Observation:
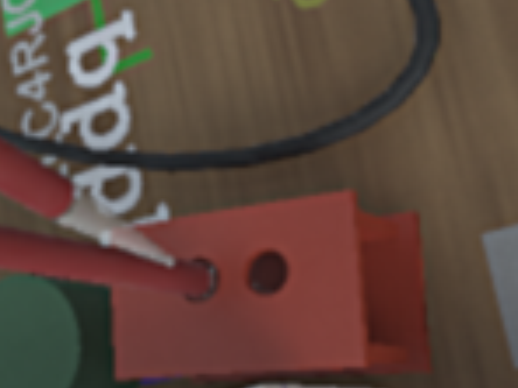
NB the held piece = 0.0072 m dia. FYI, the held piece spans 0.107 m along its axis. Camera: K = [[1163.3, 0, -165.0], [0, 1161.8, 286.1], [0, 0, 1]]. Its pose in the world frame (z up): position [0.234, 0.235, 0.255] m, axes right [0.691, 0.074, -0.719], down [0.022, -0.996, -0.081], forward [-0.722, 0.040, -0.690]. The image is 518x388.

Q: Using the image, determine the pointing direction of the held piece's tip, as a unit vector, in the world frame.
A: [0.07, -0.22, -0.97]
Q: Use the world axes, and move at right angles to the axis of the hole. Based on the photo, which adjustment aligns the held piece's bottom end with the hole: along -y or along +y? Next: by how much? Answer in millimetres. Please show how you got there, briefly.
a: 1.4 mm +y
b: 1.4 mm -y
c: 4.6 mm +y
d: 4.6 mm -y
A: Move down in the image ≈ -1.3 mm, along [-0.16, -0.99, 0.00]
Move farther from the camera ≈ 1.0 mm, along [-0.99, 0.16, 0.00]
y: -1.3 × -0.99 + 1.0 × 0.16 = 1.4 mm
So: a
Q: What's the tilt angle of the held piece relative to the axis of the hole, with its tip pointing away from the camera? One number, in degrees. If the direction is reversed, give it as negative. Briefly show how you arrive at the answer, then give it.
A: Tip at [170, 261]
30 mm back along its center line: [66, 202]
If it were straight, that would be at [71, 243]
The difference has a component of 16.3 px farther from the camera
At about 5.21 px/mm, that's 16.3 / 5.21 = 3.1 mm
Its rear end leans asin(3.1 / 30) = 6° that way, so its tip points closer to the camera
So: -6
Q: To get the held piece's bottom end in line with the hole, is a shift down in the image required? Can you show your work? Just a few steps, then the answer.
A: Tip at [170, 261], hole at [265, 272]
Gap along the axis ≈ 37.4 mm
Pushed straight in, it lands at [268, 279]
Its miss has a component of 6.4 px down in the image
Scale that way ≈ 5.06 px/mm
Offset = 6.4 / 5.06 = 1.3 mm
So: No
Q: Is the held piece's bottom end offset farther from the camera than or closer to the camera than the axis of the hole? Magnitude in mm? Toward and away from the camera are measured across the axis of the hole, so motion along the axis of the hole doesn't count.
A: 1.0 mm closer
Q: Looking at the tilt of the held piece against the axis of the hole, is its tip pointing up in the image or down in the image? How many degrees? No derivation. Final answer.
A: 12° down
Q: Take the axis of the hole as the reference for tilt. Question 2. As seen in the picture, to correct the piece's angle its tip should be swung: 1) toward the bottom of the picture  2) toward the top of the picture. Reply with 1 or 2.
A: 2
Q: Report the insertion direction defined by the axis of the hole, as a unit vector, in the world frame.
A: [0.00, 0.00, -1.00]
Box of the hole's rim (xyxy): [243, 248, 288, 295]
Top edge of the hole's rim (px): [270, 249]
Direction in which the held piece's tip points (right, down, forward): [0.73, 0.30, 0.61]
